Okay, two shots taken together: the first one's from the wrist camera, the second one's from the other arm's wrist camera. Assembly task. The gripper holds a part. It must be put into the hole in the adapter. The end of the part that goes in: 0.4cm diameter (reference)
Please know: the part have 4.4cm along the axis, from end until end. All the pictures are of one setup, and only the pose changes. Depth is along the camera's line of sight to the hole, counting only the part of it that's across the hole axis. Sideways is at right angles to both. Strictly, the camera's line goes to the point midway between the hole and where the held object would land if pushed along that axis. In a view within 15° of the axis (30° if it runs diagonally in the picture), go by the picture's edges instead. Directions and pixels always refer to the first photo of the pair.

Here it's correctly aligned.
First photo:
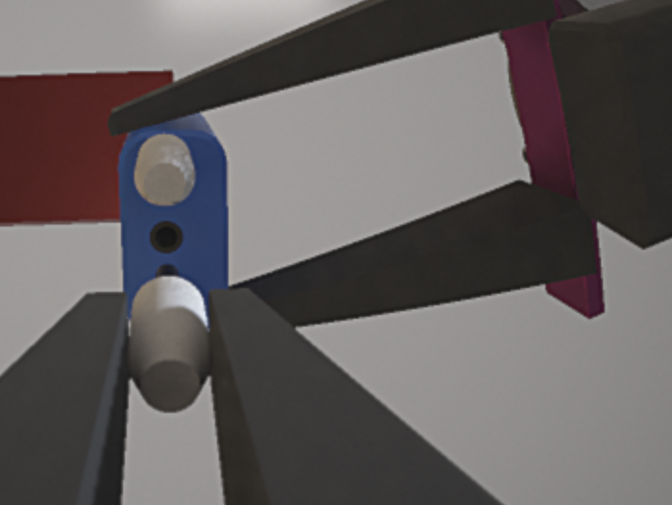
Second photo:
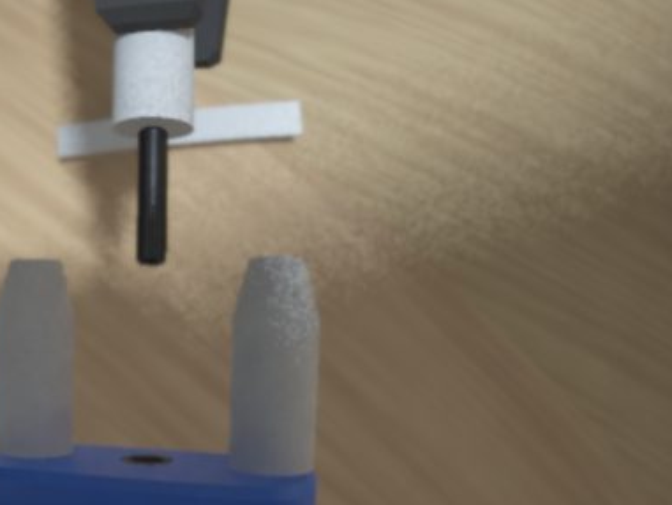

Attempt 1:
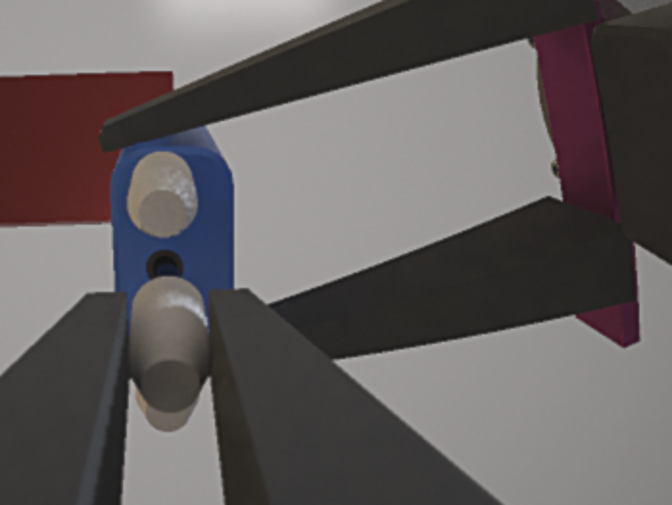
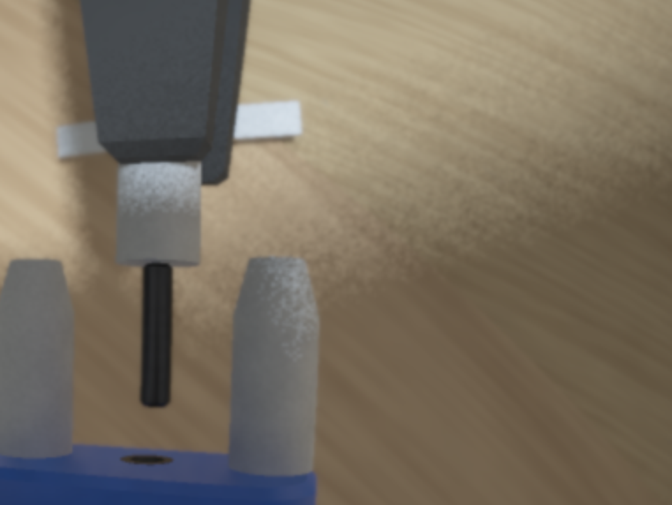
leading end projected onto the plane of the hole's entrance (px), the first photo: [167, 262]
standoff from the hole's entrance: 7 mm

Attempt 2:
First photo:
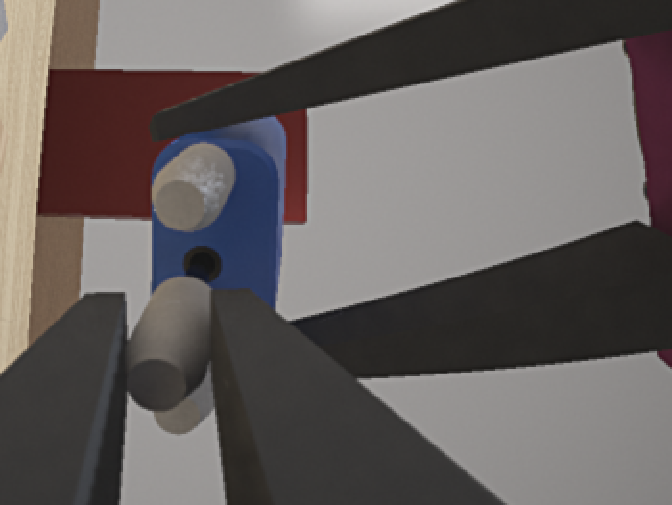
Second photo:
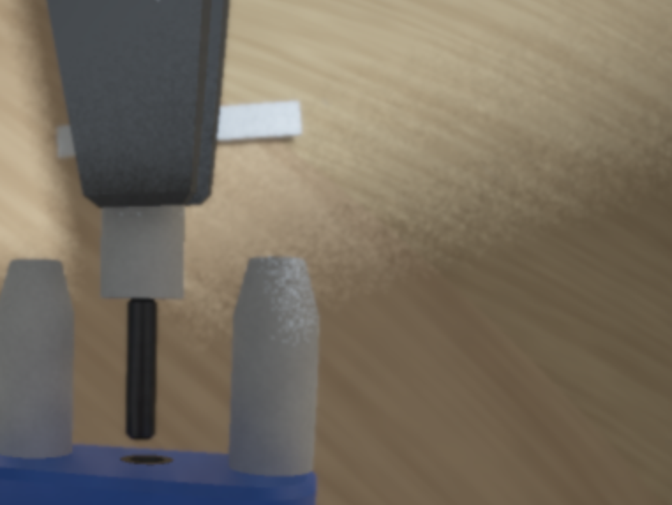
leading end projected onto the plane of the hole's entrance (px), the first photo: [200, 270]
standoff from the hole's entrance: 3 mm

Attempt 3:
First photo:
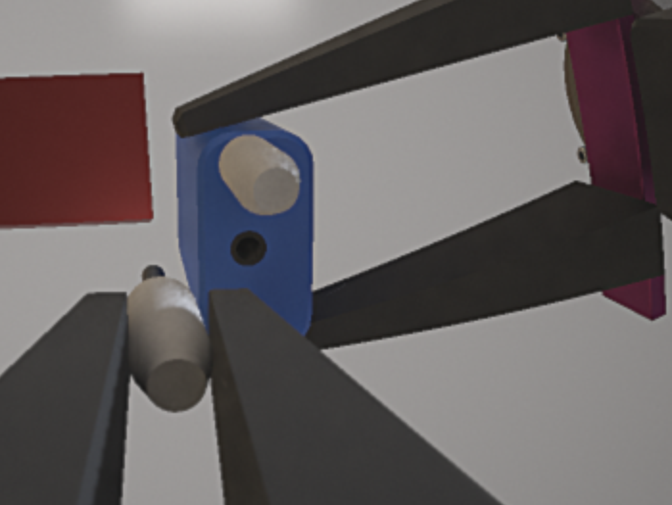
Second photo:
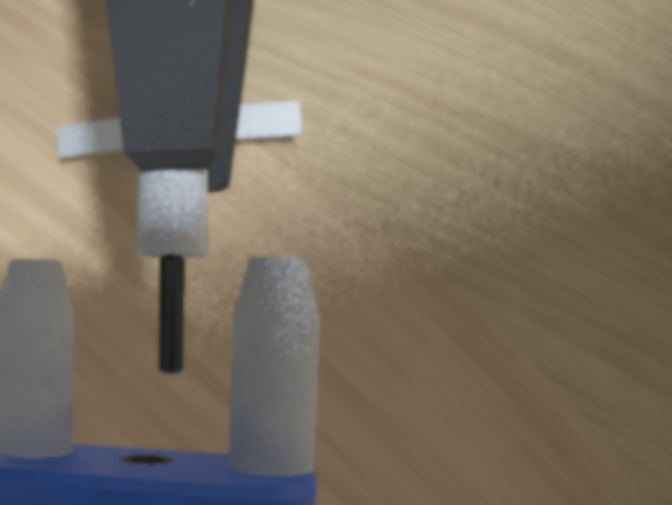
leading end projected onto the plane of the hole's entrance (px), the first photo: [151, 258]
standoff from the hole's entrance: 10 mm

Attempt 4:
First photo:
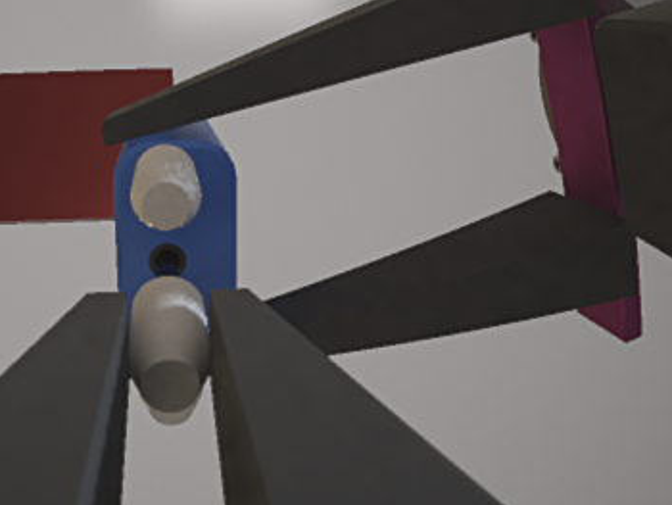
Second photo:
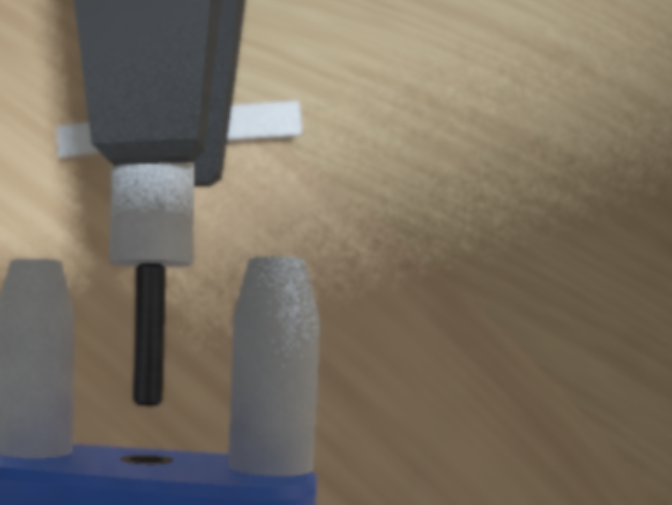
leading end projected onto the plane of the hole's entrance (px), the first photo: [167, 262]
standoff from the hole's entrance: 7 mm

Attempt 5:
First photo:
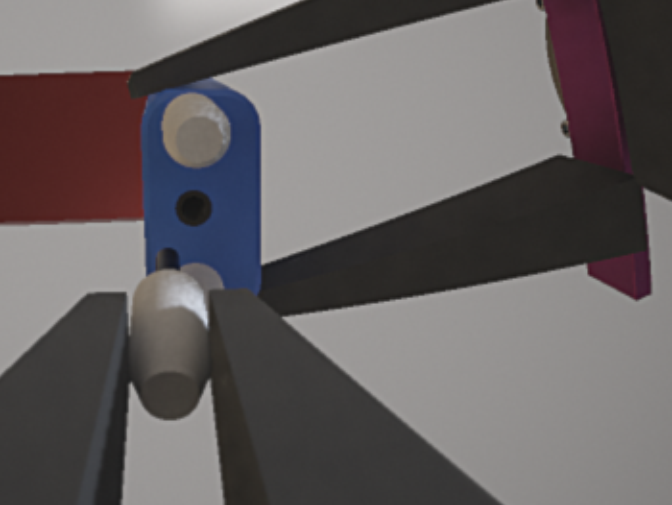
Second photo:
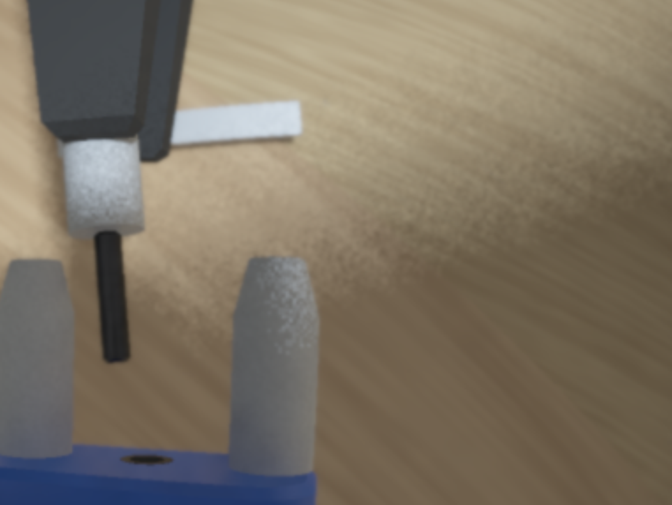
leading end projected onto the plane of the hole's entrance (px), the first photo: [167, 239]
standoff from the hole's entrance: 12 mm
